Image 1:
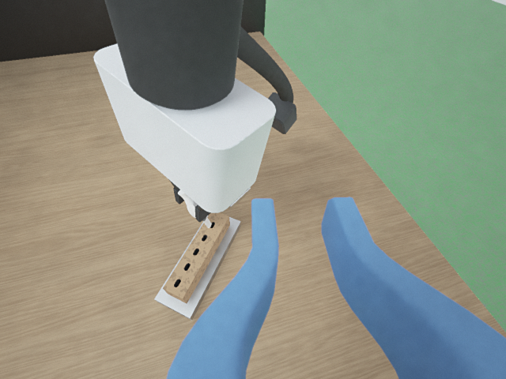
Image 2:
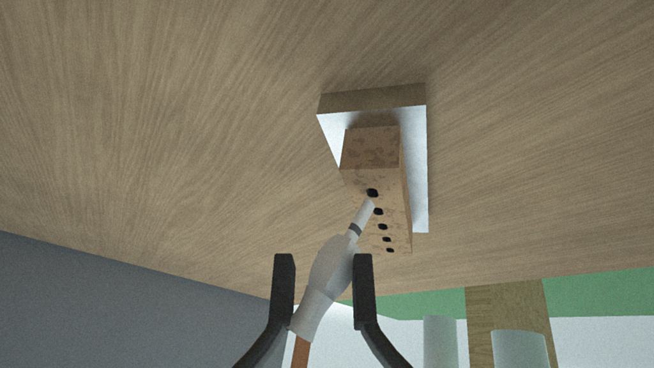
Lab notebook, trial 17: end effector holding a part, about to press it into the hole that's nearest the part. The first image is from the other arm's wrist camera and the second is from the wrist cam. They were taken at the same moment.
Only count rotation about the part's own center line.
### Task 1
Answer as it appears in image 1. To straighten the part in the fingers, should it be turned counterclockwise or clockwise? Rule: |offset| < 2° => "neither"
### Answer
clockwise
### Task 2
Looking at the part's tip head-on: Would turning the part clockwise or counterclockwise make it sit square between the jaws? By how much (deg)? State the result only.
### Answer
counterclockwise, 30.4°
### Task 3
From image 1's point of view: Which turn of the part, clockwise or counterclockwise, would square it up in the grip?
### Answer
clockwise
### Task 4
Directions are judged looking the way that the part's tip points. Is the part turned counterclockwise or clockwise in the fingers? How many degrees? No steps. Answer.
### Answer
counterclockwise, 30.4°
